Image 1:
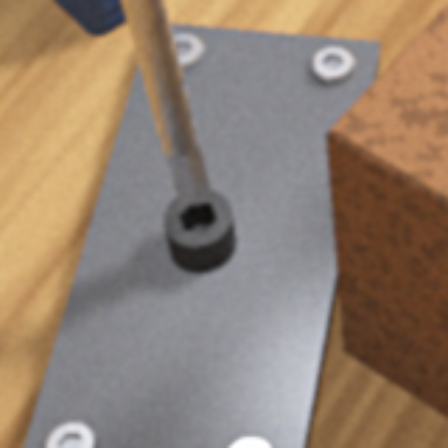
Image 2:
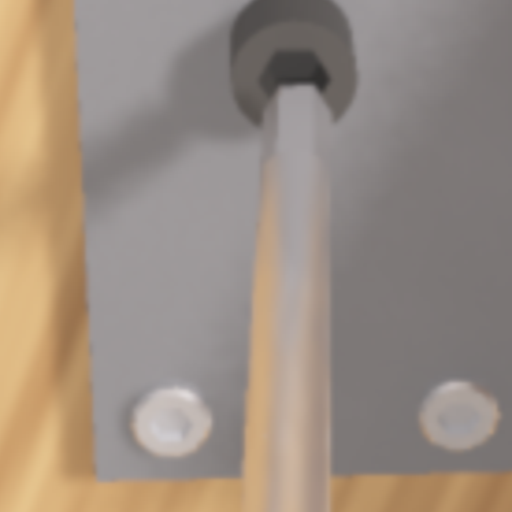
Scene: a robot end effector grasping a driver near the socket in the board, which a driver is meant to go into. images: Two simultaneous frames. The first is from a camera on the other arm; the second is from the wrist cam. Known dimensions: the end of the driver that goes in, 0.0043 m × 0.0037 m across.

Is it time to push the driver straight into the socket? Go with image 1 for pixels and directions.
No. Tilt the driver's rear end 2.8° to the right, pivoting on its tip. Then guide it straight in.
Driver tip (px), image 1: (193, 192)
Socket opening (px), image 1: (198, 217)
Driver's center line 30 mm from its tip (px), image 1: (151, 32)
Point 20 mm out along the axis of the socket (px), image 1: (180, 116)
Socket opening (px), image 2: (294, 79)
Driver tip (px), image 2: (297, 111)
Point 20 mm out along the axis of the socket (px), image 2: (305, 217)
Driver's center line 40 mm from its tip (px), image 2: (287, 446)
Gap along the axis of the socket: 5.1 mm
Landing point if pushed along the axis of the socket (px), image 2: (294, 78)
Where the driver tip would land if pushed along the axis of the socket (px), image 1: (198, 216)
